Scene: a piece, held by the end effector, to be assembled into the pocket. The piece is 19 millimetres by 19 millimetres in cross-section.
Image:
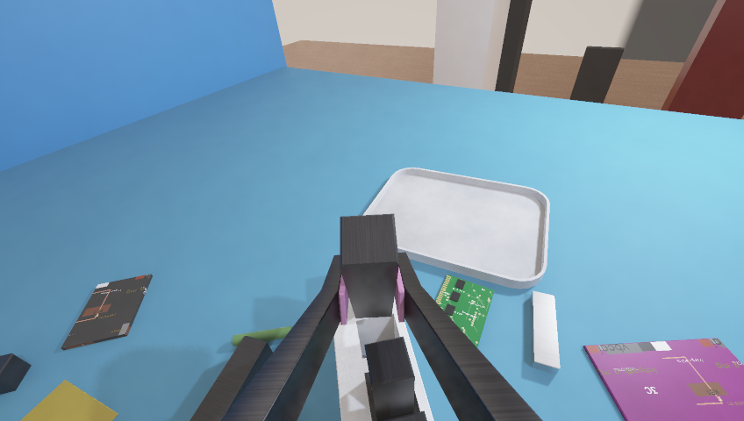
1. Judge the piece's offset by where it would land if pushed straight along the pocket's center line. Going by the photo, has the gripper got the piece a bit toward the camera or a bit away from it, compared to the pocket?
A bit away from the camera, 3.3 mm.

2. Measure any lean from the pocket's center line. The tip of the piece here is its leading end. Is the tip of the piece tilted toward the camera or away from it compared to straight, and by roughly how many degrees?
Away from the camera, 20.6°

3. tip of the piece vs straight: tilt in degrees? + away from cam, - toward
+20.6°

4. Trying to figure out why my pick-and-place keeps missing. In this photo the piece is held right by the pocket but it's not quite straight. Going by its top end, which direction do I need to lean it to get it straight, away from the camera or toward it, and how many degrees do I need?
Away from the camera, 20.6°

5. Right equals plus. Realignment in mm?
1.1 mm

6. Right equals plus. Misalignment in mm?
-1.1 mm

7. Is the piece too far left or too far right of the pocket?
left

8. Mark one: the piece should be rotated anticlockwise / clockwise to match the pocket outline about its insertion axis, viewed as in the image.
anticlockwise

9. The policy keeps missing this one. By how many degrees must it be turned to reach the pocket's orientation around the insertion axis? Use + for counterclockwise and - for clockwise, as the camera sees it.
8.6°
